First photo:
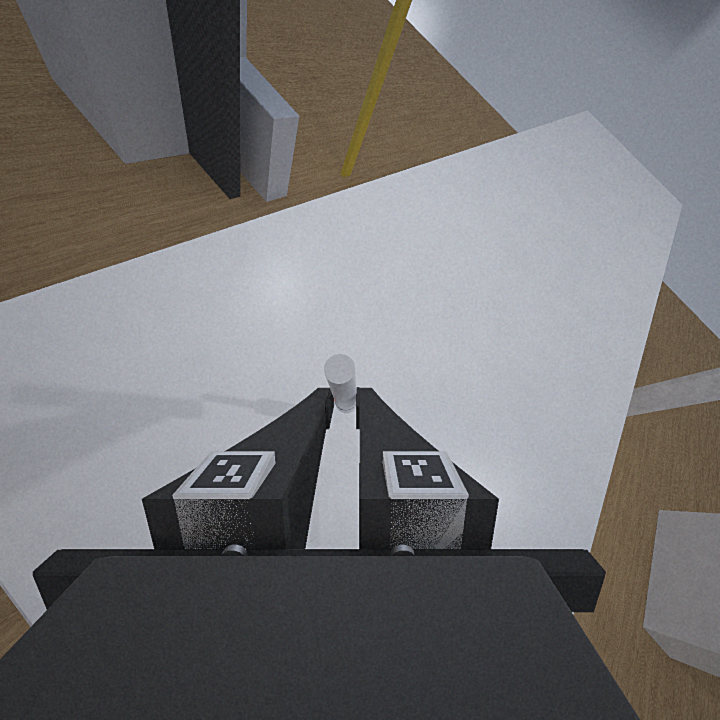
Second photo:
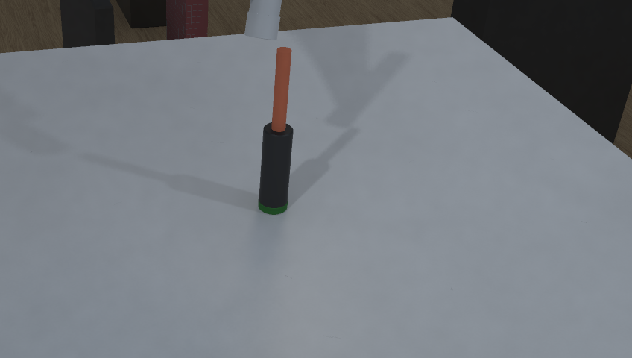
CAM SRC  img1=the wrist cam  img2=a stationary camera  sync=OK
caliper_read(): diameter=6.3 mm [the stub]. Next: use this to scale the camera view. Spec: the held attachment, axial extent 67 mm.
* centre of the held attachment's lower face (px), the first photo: [346, 402]
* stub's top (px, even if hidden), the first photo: [341, 388]
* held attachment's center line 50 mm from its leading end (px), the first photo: [341, 380]
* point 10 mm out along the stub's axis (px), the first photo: [346, 383]
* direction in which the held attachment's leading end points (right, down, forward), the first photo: [0.00, 0.35, 0.94]
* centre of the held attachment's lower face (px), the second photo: [260, 37]
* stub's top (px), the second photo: [284, 50]
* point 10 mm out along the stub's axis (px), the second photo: [285, 28]
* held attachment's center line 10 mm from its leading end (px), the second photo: [264, 13]
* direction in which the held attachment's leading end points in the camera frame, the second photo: [-0.16, 0.97, 0.20]
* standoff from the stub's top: 0.40 cm
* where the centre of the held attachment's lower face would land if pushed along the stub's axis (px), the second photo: [260, 46]
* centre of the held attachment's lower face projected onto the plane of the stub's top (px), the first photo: [344, 404]
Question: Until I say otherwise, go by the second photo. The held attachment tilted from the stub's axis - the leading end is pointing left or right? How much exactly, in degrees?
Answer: left, 5°
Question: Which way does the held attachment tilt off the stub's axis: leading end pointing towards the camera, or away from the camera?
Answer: towards
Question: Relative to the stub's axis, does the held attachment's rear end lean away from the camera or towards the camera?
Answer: away
